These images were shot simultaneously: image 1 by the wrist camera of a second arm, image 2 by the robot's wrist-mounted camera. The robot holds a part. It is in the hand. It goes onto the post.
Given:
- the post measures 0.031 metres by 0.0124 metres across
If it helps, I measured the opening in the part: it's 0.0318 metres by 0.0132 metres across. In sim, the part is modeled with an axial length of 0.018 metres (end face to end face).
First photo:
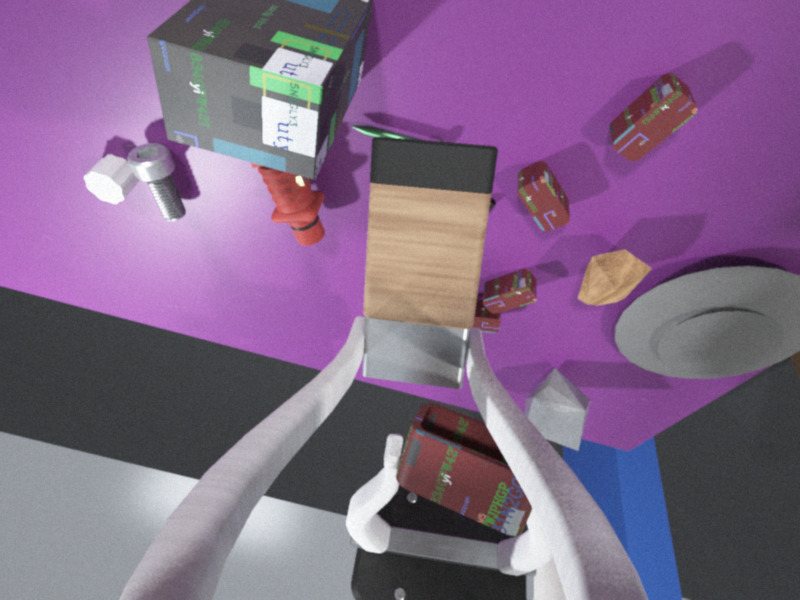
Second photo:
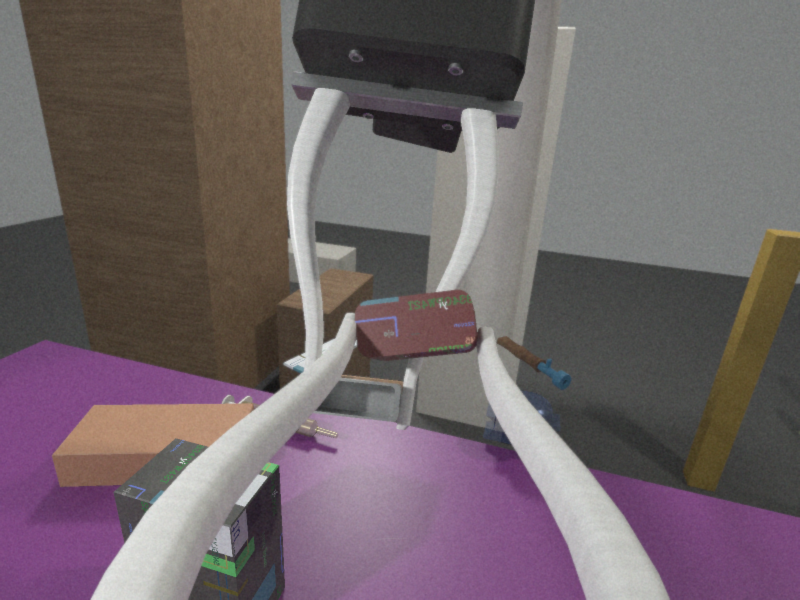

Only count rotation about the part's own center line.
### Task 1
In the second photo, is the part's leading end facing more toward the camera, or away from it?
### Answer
Away
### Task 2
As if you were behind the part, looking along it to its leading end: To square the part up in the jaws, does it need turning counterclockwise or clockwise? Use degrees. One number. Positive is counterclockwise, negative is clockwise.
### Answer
-11.1
